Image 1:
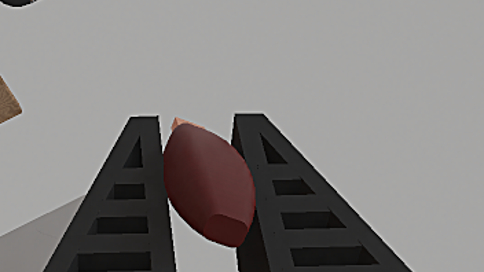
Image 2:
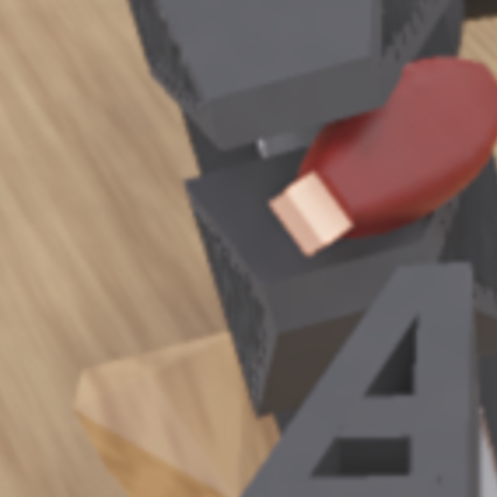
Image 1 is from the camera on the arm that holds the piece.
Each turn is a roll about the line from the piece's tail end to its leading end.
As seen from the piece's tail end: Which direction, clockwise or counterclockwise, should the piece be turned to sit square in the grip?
counterclockwise
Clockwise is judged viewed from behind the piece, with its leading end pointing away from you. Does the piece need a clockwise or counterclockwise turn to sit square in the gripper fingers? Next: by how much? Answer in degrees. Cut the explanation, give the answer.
counterclockwise, 22.3°
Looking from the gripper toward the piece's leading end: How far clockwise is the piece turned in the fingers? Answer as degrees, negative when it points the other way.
22.3
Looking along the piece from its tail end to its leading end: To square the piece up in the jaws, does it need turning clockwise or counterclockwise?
counterclockwise
